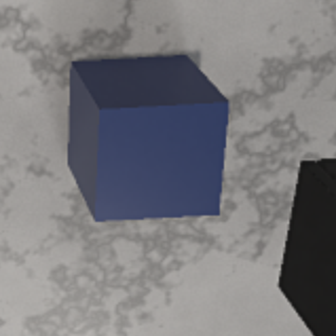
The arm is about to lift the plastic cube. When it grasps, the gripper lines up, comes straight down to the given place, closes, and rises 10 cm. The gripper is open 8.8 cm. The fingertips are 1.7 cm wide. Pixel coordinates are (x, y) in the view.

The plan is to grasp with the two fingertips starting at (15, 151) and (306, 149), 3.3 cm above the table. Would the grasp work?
Yes.
